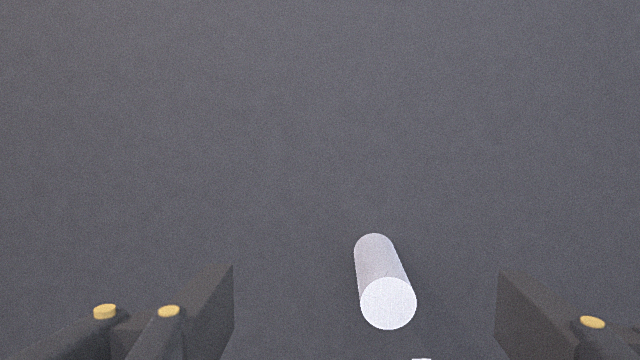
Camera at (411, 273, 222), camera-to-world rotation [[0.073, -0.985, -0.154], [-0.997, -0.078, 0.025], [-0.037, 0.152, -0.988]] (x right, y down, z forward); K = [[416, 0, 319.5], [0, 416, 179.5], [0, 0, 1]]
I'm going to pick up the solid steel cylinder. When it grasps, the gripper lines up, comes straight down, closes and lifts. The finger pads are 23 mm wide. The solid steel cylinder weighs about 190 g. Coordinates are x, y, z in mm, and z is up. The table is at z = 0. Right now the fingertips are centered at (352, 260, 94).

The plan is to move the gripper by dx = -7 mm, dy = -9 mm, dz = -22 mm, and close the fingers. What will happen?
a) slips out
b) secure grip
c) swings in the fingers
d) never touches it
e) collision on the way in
d

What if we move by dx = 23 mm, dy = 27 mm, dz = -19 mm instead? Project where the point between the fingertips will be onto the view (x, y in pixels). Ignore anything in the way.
(290, 212)

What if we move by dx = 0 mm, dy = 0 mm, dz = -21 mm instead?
(359, 276)
